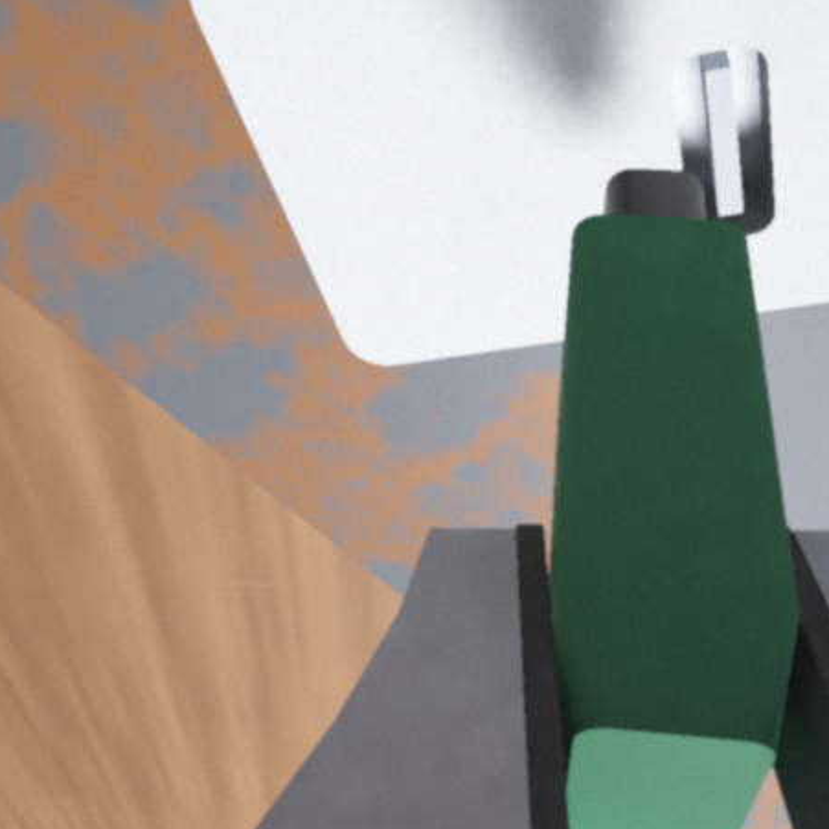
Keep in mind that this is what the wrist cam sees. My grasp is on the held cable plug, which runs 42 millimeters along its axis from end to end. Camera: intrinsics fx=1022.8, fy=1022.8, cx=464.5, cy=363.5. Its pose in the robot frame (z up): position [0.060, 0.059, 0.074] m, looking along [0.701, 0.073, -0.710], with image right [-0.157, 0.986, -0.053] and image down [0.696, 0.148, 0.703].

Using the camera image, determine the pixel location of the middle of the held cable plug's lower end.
[642, 265]
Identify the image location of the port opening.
[726, 151]
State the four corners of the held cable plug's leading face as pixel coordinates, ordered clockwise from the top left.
[607, 164], [706, 169], [672, 351], [588, 346]
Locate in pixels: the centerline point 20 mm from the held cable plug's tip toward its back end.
[647, 466]
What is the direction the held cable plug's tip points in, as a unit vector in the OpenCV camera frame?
[0.10, -0.71, 0.69]
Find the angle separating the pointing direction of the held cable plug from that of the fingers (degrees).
19 degrees
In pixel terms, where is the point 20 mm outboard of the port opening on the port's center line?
[762, 306]
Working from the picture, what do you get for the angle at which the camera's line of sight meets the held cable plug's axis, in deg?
40 degrees
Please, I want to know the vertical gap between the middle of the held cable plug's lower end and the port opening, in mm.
13.2 mm
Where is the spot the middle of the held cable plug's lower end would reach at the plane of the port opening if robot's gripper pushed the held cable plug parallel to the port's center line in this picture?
[631, 168]
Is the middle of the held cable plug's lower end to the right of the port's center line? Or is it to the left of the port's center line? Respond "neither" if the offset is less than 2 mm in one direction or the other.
Left
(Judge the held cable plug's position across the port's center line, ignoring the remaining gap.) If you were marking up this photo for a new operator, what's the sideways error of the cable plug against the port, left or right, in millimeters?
Left, 8.1 mm
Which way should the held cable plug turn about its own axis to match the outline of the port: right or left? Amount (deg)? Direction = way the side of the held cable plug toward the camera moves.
Left, 14 degrees
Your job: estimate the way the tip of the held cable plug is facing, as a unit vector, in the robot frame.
[-0.03, 0.05, -1.00]
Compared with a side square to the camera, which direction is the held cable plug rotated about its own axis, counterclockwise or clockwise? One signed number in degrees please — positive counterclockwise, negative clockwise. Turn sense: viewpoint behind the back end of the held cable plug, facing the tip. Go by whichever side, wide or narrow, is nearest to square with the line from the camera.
-7
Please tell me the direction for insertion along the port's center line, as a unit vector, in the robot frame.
[0.00, 0.00, -1.00]
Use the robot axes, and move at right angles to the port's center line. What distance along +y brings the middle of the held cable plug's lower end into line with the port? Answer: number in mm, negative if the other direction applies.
7.4
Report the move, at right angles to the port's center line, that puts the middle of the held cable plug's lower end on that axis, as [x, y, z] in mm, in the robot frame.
[-3.3, 7.4, 0.0]
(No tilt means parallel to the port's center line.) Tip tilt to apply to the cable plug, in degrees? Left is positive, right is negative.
+3°
